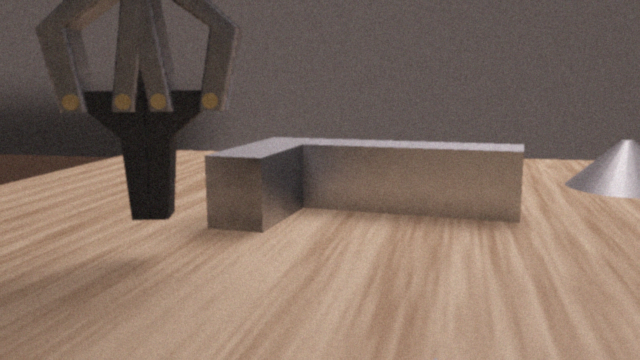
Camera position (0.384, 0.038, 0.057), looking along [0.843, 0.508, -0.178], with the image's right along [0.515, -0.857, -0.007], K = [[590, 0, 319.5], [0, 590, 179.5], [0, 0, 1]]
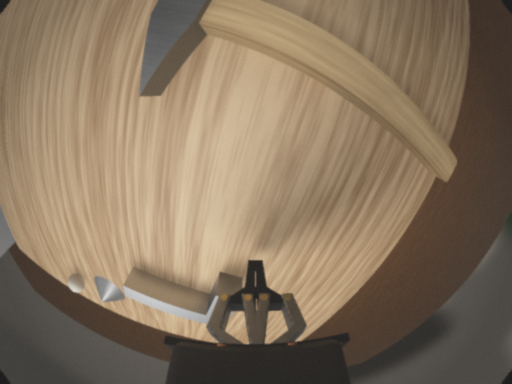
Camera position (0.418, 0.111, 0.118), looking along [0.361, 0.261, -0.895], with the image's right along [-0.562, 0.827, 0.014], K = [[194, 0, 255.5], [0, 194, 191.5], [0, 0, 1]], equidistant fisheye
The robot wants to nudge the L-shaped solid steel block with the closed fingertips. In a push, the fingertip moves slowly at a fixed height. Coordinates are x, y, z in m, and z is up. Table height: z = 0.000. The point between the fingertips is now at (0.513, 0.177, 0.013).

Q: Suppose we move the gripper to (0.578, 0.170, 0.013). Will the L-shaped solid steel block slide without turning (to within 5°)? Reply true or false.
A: false

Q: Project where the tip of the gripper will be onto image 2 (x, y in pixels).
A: (211, 296)

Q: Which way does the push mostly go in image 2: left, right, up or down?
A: left

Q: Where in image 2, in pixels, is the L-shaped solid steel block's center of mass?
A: (188, 299)

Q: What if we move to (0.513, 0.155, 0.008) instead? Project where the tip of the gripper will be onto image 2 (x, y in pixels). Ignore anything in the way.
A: (230, 248)
